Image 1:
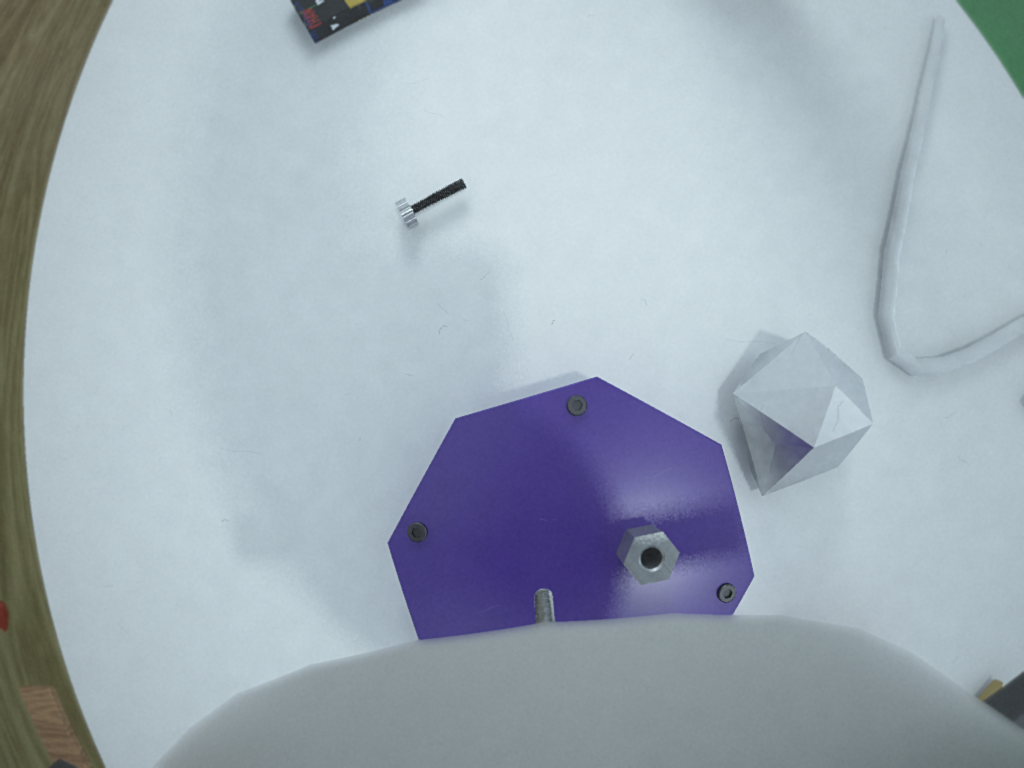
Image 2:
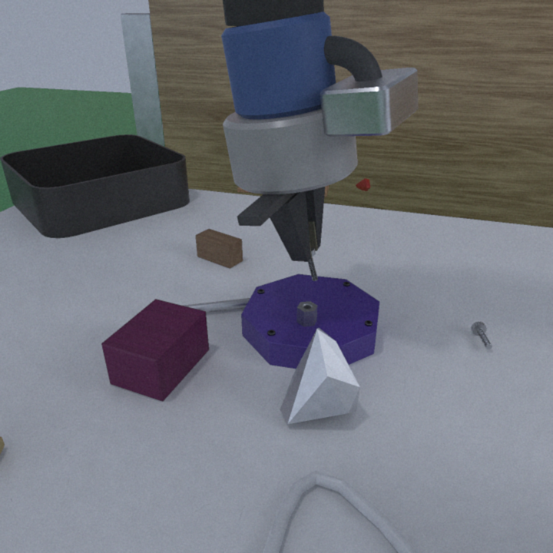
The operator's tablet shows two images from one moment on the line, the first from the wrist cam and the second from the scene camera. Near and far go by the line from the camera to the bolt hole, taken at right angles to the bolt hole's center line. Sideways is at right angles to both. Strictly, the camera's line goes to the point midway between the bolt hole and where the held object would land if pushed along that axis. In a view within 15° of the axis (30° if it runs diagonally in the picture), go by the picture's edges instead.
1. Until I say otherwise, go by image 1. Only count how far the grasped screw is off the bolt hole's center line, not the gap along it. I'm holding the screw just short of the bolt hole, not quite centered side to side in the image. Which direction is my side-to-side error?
Leftward.
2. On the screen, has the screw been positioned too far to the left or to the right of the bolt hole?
It has been positioned too far to the left.
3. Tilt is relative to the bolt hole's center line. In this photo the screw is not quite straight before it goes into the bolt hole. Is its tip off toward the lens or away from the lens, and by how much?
Toward the lens, 15°
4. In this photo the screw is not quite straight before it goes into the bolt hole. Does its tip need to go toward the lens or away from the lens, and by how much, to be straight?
Away from the lens, 15°
